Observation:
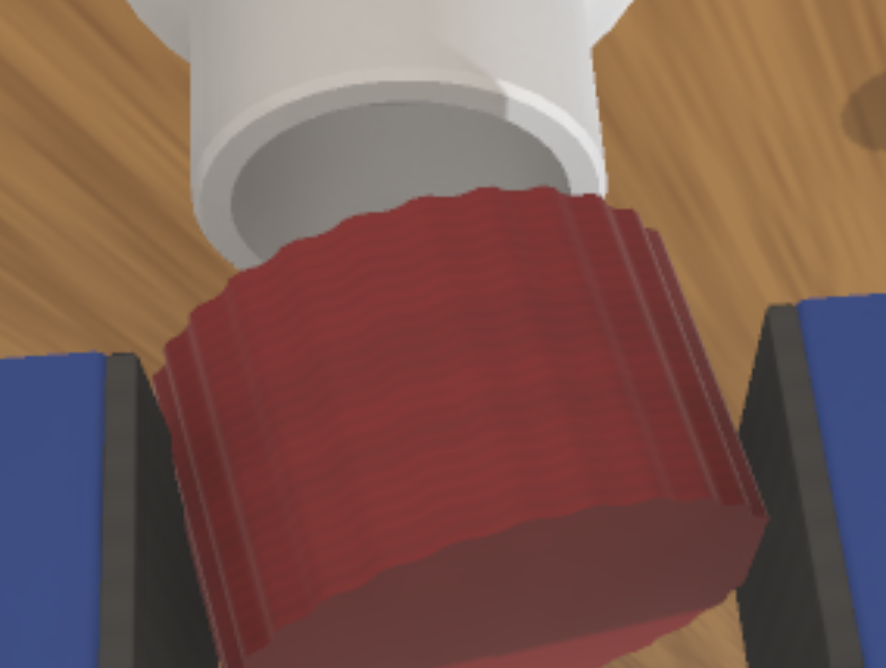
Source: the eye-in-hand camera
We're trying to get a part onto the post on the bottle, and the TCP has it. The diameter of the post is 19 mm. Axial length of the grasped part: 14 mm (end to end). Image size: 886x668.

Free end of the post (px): (403, 209)
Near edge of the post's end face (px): (393, 74)
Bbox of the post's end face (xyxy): [191, 74, 606, 316]
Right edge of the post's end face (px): (606, 199)
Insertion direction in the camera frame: [-0.10, -0.92, 0.37]
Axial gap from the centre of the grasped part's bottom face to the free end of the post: 6.2 mm
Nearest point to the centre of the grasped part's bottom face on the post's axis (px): (411, 326)
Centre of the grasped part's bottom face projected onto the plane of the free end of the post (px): (411, 231)
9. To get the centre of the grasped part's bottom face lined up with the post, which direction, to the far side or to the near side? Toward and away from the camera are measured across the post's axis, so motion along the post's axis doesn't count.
Near side
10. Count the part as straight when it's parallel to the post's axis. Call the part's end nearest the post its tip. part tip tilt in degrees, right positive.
-12
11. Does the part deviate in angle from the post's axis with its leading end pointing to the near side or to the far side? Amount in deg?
Near side, 2°
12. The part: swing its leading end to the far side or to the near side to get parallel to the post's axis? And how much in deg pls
Far side, 2°
